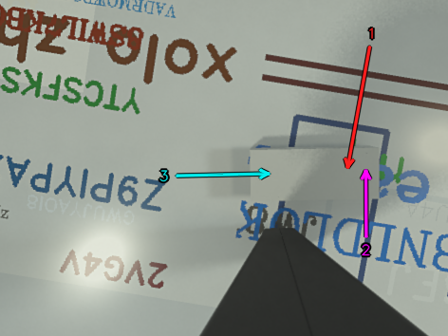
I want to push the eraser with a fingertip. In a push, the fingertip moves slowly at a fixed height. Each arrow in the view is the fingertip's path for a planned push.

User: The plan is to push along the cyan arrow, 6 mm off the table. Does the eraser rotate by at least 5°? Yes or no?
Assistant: No
